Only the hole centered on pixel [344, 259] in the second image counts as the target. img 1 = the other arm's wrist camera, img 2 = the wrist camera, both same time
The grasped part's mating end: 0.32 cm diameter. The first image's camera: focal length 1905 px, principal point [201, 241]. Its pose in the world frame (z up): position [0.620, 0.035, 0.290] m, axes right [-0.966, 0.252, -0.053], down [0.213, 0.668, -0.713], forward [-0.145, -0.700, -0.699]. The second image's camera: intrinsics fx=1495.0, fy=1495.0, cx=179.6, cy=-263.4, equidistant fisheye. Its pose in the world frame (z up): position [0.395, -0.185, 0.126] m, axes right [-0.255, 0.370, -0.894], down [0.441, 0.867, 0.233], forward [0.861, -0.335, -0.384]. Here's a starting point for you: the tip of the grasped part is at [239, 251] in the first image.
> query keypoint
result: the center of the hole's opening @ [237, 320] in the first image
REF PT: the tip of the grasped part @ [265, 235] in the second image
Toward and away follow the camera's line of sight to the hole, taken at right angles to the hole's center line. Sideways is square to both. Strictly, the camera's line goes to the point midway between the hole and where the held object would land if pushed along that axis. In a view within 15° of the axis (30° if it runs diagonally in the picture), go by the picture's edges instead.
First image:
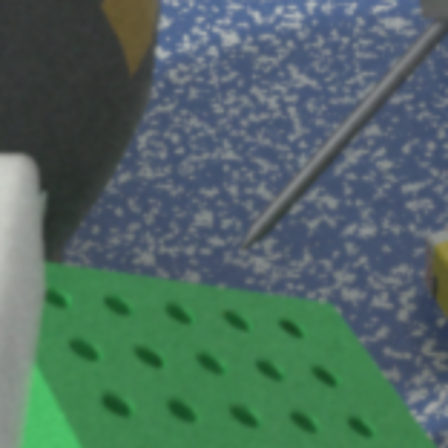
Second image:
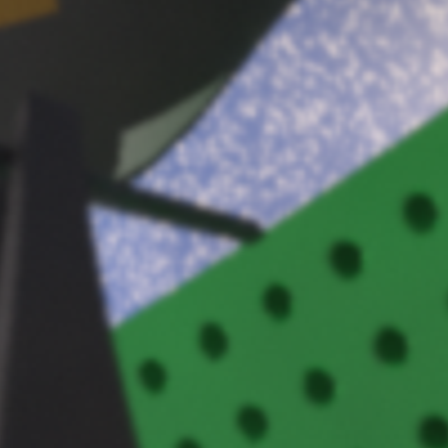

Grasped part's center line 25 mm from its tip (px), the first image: [339, 139]
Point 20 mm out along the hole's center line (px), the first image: [294, 227]
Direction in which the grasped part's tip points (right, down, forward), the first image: [-0.66, 0.74, 0.15]
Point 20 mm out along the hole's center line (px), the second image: [247, 283]
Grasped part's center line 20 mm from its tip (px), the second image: [197, 218]
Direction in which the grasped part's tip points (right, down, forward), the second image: [0.42, 0.39, 0.82]
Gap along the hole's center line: 9.9 mm
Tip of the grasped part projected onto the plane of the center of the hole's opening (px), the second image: [312, 226]
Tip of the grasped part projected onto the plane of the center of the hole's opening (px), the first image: [212, 296]
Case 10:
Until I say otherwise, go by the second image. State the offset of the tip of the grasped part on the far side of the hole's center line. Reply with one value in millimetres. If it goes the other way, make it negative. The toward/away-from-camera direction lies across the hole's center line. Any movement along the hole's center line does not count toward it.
3.7
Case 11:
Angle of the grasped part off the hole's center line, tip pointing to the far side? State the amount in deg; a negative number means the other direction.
17
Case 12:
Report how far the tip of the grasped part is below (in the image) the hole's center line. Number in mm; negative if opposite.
-5.1
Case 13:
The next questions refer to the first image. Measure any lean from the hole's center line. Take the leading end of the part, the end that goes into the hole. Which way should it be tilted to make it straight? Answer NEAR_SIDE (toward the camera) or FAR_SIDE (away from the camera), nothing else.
FAR_SIDE
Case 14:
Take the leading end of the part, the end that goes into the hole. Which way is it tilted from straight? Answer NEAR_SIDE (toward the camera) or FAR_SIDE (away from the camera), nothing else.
NEAR_SIDE
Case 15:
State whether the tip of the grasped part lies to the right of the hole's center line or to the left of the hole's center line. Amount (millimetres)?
5.7 mm left
